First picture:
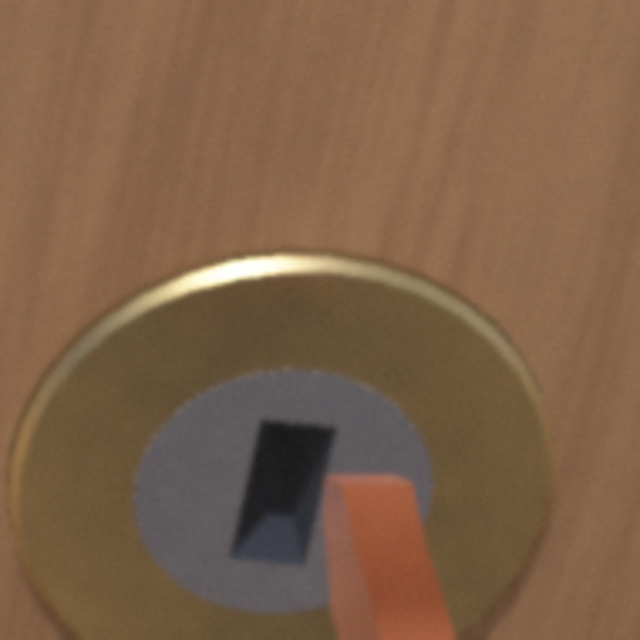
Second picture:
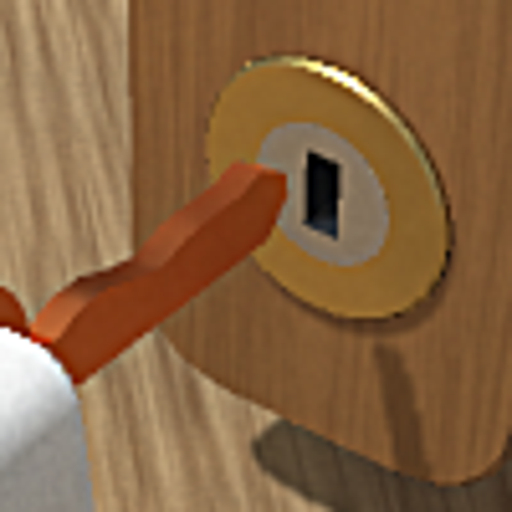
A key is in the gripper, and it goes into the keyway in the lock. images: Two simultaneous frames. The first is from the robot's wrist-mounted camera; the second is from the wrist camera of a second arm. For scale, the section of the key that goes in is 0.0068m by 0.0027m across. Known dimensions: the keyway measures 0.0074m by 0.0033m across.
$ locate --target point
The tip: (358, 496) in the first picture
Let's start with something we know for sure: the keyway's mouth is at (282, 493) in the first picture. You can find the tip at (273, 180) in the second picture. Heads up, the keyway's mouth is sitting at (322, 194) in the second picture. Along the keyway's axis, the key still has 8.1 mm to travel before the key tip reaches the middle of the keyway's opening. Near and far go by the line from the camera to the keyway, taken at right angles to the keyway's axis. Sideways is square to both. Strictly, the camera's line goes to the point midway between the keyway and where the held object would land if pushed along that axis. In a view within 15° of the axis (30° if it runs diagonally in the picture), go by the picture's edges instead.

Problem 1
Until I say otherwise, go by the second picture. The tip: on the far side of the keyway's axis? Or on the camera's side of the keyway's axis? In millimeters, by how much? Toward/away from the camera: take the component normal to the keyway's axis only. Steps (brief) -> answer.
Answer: The second picture: tip at (273, 180), keyway at (322, 194)
The first picture: tip at (358, 496), keyway at (282, 493)
Let g be the gap along the axis, d the offset away from the second picture's camera, and s the offset downward in the second picture
s ≈ -3.3 mm
In the second picture it looks 2.3 mm out along the axis: 0.73 g + 0.68 d + 0.01 s = 2.3
In the first picture it looks 2.9 mm across the axis (right is positive): -0.86 d + 0.51 s = 2.9
Solving: g = 8.2 mm, d = -5.3 mm
=> 5.3 mm to the camera's side
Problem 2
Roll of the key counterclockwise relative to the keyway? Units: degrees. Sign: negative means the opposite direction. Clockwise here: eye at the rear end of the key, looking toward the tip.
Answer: +7
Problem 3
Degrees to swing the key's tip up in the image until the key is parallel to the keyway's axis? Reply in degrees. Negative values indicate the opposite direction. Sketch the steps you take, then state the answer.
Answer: Tip at (273, 180)
20 mm back along its center line: (116, 298)
If it were straight, that would be at (118, 307)
The difference has a component of 7.9 px up in the image
At about 13.83 px/mm, that's 7.9 / 13.83 = 0.6 mm
Its rear end leans asin(0.6 / 20) = 2° that way, so its tip points down in the image
=> +2
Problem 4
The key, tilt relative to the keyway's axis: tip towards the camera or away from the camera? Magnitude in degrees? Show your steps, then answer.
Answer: Tip at (273, 180)
20 mm back along its center line: (116, 298)
If it were straight, that would be at (118, 307)
The difference has a component of 4.3 px towards the camera
At about 8.57 px/mm, that's 4.3 / 8.57 = 0.5 mm
Its rear end leans asin(0.5 / 20) = 1° that way, so its tip points away from the camera
=> 1 deg away
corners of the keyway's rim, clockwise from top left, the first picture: (260, 418), (337, 426), (304, 565), (228, 558)
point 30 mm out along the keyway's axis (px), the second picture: (97, 383)
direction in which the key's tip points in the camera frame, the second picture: [0.54, -0.56, 0.63]
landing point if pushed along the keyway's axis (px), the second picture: (331, 132)
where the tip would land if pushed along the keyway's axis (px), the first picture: (323, 375)
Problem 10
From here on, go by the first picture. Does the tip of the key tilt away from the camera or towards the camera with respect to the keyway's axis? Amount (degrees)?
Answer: 2 deg away
